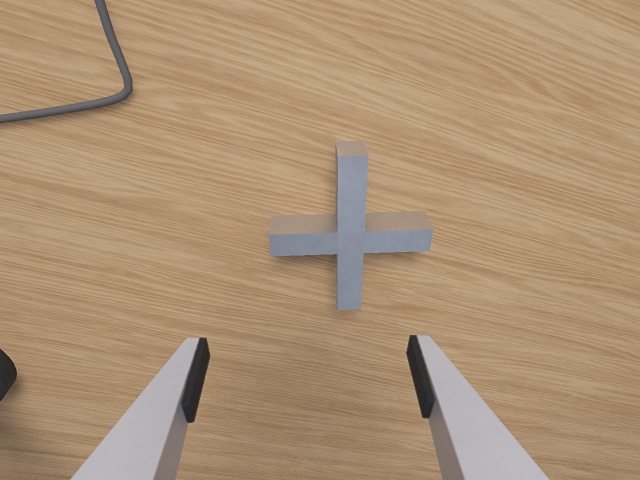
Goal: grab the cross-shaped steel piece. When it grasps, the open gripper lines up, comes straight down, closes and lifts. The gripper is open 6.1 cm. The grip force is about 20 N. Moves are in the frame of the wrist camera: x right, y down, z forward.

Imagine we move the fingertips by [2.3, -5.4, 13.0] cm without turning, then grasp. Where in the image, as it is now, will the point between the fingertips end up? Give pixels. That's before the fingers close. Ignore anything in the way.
[350, 205]

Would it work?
Yes.

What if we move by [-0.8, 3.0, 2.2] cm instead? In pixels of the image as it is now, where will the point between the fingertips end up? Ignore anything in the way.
[287, 411]

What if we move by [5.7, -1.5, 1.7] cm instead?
[474, 288]
